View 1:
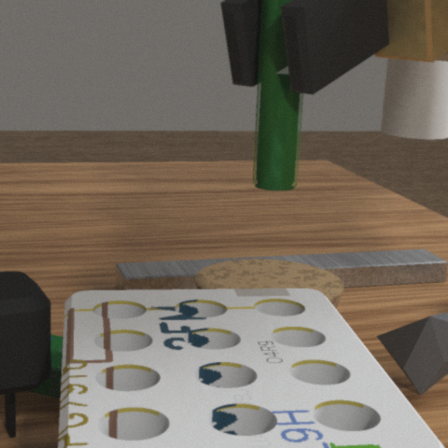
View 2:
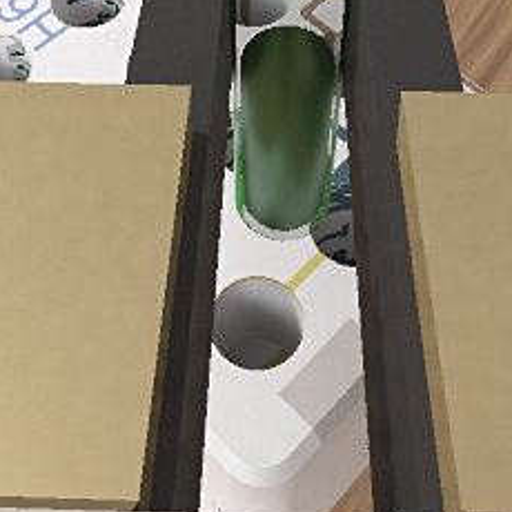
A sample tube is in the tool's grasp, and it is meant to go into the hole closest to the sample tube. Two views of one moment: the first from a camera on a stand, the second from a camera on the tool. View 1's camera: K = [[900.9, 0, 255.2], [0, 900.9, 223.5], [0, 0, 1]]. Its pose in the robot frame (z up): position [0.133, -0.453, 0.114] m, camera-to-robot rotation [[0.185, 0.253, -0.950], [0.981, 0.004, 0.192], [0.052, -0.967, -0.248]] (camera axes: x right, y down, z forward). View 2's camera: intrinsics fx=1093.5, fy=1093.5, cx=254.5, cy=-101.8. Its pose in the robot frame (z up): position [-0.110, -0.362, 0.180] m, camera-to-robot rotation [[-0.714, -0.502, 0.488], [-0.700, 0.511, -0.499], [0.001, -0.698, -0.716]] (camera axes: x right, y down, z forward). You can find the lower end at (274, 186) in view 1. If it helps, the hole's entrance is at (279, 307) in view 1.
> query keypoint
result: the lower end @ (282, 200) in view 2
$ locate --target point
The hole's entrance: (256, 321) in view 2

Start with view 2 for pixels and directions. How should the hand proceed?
Shift the sample tube 3 mm to the left and 1 mm toward the viewer. Then guide it straight in.
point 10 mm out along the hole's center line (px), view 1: (282, 267)
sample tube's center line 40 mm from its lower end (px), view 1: (285, 11)
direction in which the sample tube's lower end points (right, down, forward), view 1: [-0.05, 0.97, 0.25]
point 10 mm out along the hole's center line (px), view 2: (257, 287)
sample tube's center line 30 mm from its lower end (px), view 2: (288, 36)
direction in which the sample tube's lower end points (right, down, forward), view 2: [0.00, 0.70, 0.72]
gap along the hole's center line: 30 mm
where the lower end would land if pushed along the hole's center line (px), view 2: (278, 314)
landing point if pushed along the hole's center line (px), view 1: (267, 305)
